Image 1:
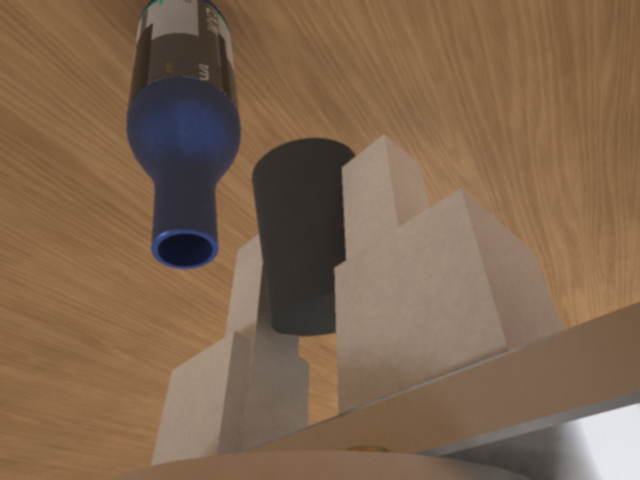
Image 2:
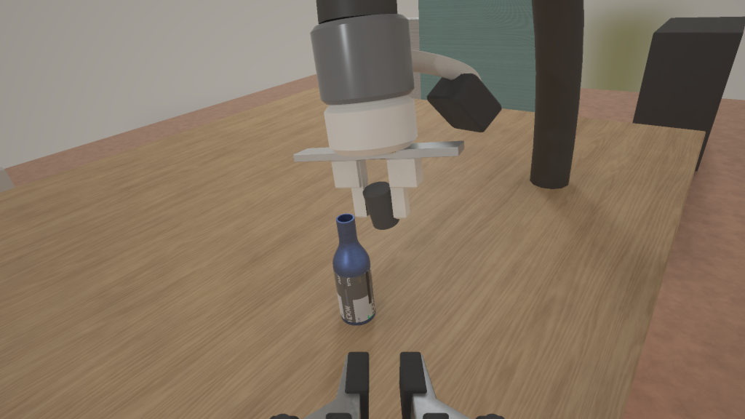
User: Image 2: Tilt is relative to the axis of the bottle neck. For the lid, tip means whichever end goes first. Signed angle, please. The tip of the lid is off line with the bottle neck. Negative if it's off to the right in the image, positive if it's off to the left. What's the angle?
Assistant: -10°
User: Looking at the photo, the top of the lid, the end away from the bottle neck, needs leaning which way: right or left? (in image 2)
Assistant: right
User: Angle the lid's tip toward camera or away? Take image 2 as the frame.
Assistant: toward
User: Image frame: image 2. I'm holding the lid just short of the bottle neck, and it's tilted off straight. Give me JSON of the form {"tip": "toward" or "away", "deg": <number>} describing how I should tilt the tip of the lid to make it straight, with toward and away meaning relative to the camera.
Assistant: {"tip": "toward", "deg": 3}
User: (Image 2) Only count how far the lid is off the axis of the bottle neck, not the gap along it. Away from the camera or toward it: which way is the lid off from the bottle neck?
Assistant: toward
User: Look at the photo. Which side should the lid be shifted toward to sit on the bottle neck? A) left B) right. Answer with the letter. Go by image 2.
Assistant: A
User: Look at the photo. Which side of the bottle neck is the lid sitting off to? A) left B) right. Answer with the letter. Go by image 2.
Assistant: B
